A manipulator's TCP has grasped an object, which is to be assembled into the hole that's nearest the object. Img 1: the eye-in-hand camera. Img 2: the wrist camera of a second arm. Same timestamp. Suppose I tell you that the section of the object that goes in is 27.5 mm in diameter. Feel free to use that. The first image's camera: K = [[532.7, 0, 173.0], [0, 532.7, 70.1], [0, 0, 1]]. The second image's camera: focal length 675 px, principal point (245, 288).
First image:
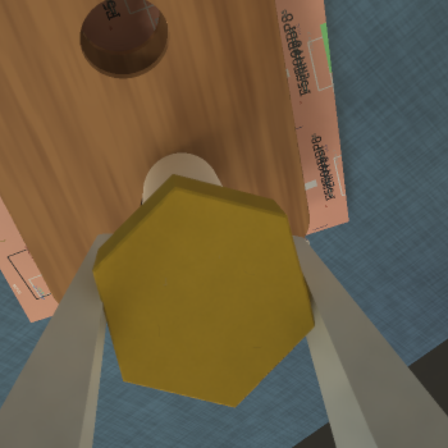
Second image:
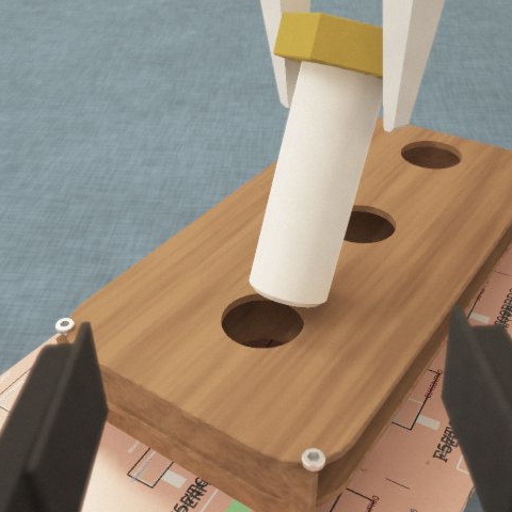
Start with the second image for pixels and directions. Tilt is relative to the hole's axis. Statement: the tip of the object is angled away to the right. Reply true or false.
false
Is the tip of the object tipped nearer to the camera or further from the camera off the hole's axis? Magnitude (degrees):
22.5° nearer
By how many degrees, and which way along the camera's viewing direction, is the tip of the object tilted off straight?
22.5° toward the camera
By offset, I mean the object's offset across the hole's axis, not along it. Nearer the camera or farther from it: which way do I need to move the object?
Nearer the camera.
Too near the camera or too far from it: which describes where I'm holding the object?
Too far from it.
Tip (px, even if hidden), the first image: (181, 189)
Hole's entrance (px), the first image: (177, 203)
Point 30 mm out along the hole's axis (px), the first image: (193, 263)
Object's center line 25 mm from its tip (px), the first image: (185, 209)
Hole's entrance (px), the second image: (262, 319)
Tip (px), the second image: (286, 294)
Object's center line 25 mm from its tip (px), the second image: (304, 225)
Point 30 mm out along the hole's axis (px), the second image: (261, 247)
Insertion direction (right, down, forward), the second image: [0.02, 0.78, 0.62]
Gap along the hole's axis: 5.2 mm
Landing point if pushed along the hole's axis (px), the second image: (286, 306)
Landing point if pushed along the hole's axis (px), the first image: (178, 180)
